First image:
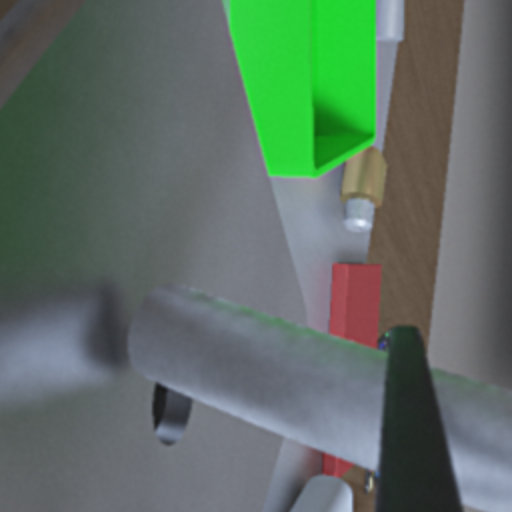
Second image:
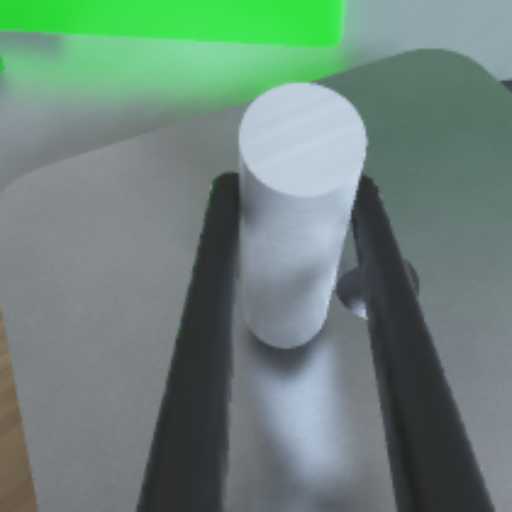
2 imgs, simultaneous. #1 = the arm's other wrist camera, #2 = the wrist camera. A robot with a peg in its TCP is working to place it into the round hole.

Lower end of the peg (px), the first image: (163, 330)
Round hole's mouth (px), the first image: (173, 398)
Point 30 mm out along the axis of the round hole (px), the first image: (337, 418)
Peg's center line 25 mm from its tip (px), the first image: (290, 379)
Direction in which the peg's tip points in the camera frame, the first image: [-0.86, -0.19, 0.48]
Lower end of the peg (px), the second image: (284, 303)
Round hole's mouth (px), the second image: (376, 282)
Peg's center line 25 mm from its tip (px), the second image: (290, 253)
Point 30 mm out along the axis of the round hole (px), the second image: (383, 173)
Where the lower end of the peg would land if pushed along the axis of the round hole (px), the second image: (285, 318)
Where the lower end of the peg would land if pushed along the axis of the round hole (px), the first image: (139, 328)
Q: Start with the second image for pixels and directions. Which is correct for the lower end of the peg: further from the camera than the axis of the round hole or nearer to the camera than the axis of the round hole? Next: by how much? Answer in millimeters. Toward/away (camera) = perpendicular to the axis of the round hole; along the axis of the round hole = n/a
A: 8.9 mm nearer
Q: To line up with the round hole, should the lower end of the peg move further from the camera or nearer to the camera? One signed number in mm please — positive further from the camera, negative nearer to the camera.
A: 8.9
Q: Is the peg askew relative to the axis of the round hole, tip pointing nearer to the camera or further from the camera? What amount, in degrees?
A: 17.9 degrees further
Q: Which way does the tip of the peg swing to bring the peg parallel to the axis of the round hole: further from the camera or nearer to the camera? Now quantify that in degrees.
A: 17.9 degrees nearer
